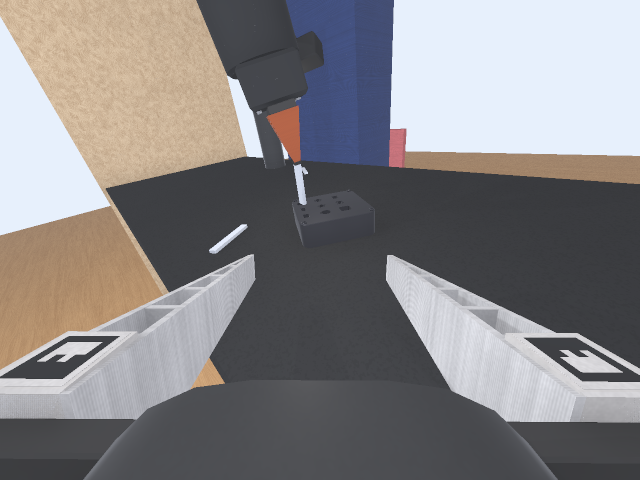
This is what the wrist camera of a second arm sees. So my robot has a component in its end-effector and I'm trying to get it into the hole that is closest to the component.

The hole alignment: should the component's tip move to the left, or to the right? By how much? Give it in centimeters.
0.1 cm left
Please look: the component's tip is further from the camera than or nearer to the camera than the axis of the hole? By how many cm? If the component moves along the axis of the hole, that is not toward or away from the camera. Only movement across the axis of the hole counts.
Hard to tell from this view: somewhere between 0.9 cm nearer and 0.6 cm further. A closer look or another angle would help.
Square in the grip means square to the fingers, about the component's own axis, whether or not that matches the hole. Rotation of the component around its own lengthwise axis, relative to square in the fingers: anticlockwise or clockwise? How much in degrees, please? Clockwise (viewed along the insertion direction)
Can't tell exactly from this view: somewhere between 12° clockwise and 48° anticlockwise. I'd look again from closer, or from another side.
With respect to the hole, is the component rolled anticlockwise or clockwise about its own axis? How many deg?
Hard to tell from this view: probably between 14° anticlockwise and 74° anticlockwise. A closer look or another angle would help.
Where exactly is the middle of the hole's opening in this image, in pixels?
(303, 209)
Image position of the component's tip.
(303, 203)
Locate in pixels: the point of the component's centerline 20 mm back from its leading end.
(300, 187)
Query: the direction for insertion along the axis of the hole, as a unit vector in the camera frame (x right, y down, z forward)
[0.11, 0.88, 0.47]
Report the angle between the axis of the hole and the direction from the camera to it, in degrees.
69
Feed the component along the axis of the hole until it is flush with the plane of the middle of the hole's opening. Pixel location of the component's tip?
(304, 210)
